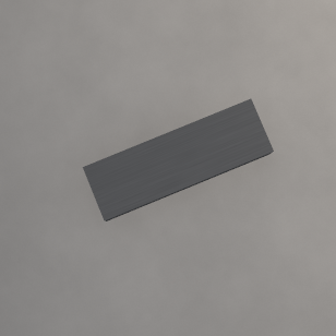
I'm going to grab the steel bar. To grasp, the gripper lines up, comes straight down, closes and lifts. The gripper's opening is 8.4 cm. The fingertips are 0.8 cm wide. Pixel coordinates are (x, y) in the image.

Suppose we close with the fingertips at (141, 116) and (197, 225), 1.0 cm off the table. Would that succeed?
Yes.
